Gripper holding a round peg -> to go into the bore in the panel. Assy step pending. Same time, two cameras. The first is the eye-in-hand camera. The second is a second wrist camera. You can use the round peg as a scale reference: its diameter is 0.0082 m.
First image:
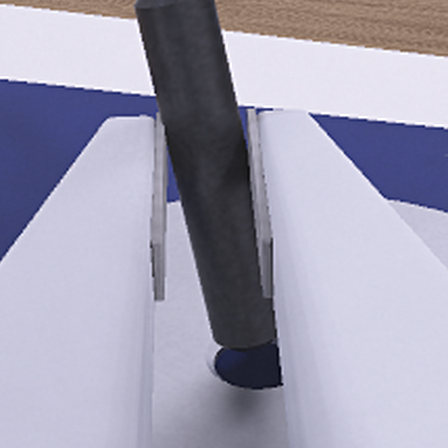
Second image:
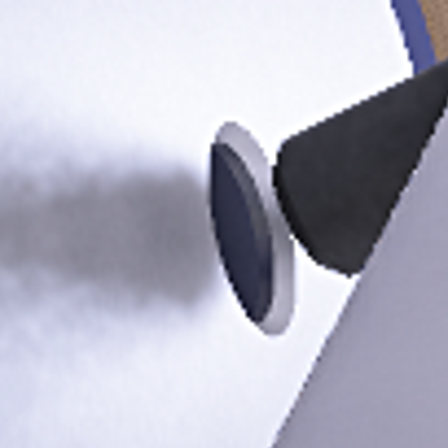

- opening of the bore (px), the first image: [257, 355]
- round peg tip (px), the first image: [250, 337]
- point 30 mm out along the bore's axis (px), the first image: [251, 116]
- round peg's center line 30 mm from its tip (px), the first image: [192, 82]
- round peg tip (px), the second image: [302, 216]
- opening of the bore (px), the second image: [254, 228]
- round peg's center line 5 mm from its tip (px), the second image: [385, 175]
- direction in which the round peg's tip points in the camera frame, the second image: [-0.89, 0.44, 0.13]
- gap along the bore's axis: 3.2 mm
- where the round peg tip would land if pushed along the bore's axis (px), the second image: [246, 228]
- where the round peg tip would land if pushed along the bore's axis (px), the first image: [251, 360]
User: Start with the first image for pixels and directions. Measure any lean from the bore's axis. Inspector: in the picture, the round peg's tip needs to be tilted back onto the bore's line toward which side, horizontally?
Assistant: Left
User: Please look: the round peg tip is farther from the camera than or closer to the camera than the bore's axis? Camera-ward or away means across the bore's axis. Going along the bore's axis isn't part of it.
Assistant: closer
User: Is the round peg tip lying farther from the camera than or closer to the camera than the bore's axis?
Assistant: closer
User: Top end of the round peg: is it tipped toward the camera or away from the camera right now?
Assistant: away
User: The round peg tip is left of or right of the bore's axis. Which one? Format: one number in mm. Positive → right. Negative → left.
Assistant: -0.7
